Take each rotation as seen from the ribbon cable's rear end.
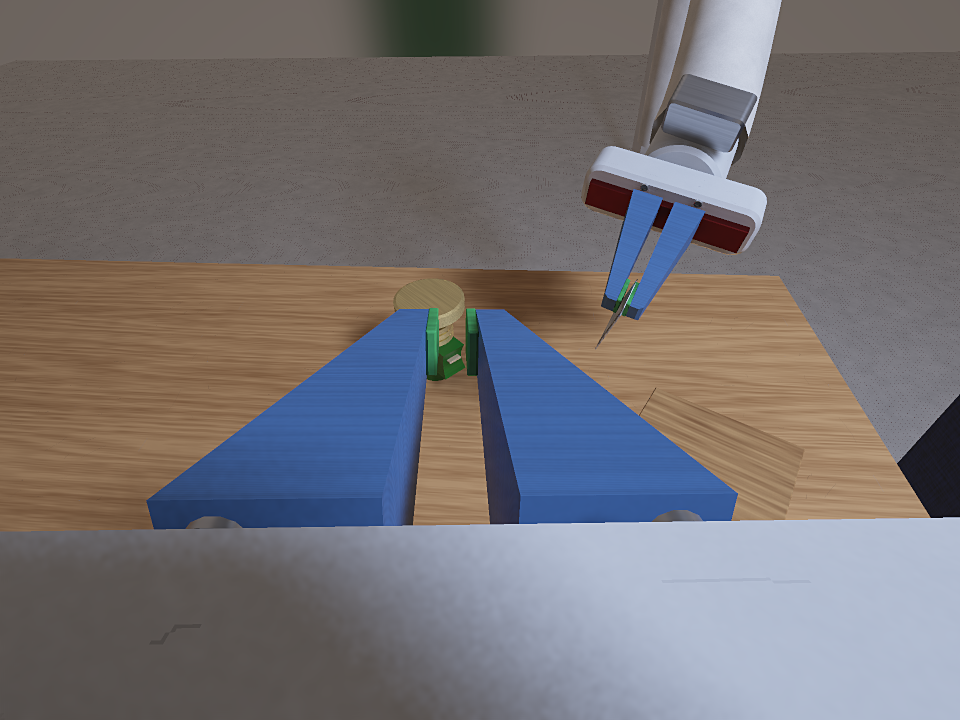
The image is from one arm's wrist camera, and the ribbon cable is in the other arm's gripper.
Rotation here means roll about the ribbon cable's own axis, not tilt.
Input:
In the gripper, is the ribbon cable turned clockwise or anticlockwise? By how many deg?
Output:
13° anticlockwise
